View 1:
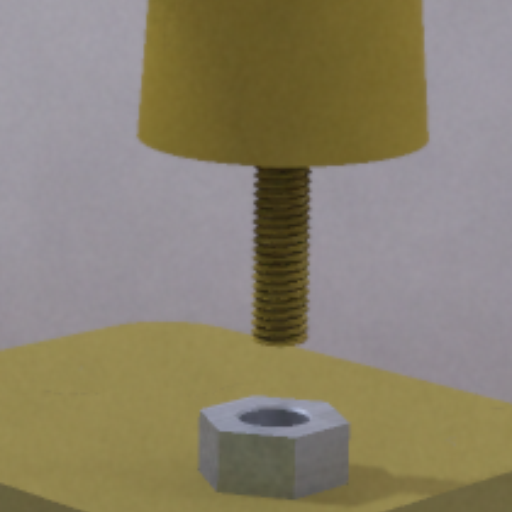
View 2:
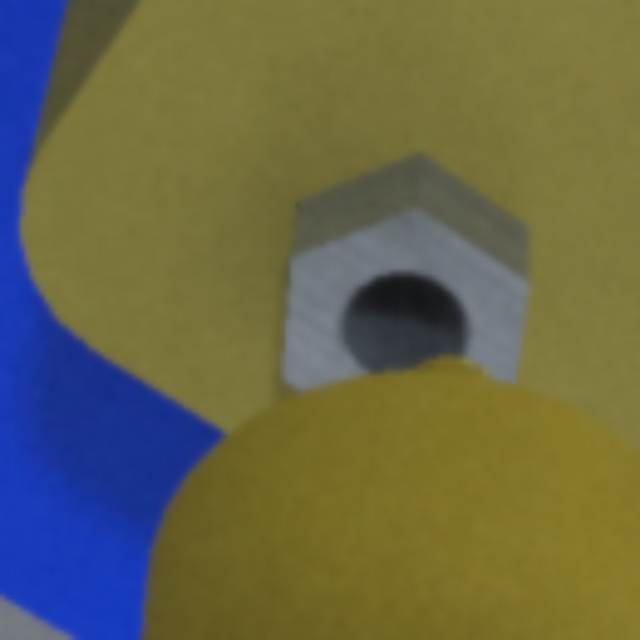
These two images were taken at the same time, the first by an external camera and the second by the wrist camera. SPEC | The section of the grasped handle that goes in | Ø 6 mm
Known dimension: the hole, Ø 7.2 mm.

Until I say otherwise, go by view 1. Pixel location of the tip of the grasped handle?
[279, 339]
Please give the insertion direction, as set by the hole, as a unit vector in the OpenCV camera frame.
[-0.03, 0.99, 0.14]
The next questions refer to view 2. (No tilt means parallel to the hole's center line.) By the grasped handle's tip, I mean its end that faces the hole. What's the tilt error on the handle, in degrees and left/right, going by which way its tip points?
2° right
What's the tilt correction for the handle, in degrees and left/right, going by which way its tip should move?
2° left
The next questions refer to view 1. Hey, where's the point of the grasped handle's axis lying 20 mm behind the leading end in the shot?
[283, 148]
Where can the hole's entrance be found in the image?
[274, 416]
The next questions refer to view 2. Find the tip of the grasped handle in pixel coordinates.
[450, 400]
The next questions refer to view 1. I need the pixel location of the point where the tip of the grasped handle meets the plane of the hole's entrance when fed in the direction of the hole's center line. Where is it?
[277, 408]
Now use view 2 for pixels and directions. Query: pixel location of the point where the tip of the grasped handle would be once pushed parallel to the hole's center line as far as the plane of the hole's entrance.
[452, 332]
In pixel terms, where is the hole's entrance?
[404, 332]
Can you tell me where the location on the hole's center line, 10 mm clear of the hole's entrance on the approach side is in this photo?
[399, 426]
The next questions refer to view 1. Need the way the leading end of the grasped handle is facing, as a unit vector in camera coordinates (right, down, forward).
[-0.03, 0.99, 0.17]
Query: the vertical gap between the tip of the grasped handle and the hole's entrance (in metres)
0.0073
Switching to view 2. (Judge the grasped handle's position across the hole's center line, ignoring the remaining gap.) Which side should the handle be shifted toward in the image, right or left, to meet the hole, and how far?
Left, 2.8 mm
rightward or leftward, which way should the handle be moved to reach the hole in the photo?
leftward
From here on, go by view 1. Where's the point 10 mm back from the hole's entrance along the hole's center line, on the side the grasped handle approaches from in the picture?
[276, 320]
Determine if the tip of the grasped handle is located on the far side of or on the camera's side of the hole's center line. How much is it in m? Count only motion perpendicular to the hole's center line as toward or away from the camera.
0.0028 m to the far side
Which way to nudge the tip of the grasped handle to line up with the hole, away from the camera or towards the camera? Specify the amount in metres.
0.0028 m towards
